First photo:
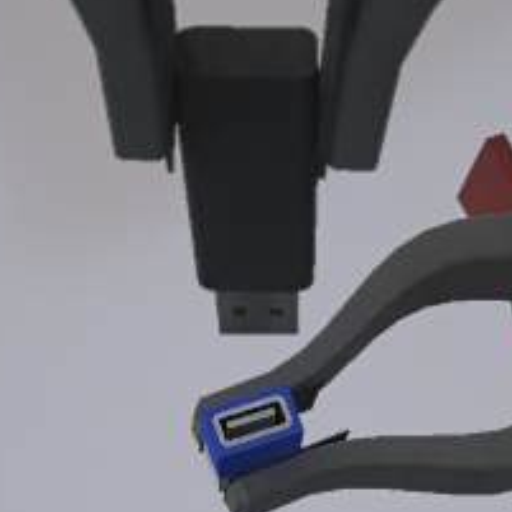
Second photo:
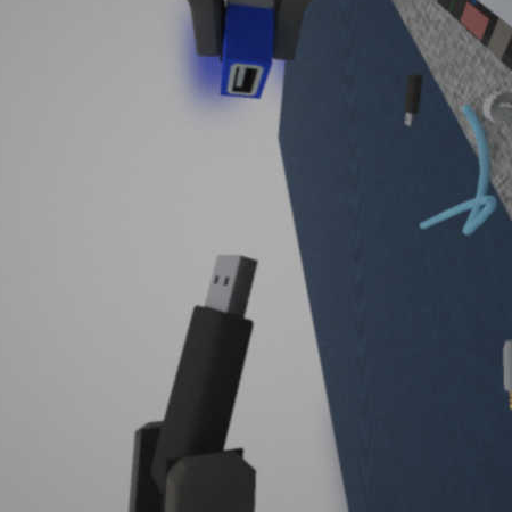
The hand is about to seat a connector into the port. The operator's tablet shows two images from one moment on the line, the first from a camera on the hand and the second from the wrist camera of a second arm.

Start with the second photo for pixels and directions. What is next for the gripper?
Swing the connector's rear end 12° to the right, pivoting on its tip. Turn it 21° anticlockwise, as seen from its rear end. Then push it straight in.
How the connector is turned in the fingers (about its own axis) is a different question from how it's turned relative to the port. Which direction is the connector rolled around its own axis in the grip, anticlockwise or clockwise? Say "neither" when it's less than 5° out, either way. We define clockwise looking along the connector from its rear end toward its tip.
neither
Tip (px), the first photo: [259, 323]
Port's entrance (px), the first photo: [252, 420]
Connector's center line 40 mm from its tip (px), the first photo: [248, 102]
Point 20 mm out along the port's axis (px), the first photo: [255, 379]
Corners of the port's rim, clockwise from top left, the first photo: [218, 419], [278, 400], [287, 422], [226, 441]
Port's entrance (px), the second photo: [244, 80]
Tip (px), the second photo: [237, 257]
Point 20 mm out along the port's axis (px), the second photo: [240, 162]
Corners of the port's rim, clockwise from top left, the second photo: [236, 66], [258, 68], [251, 93], [231, 91]
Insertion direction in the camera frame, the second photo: [0.04, -0.98, 0.17]
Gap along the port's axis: 41.3 mm
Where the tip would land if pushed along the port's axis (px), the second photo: [245, 80]
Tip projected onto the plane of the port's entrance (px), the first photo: [253, 421]
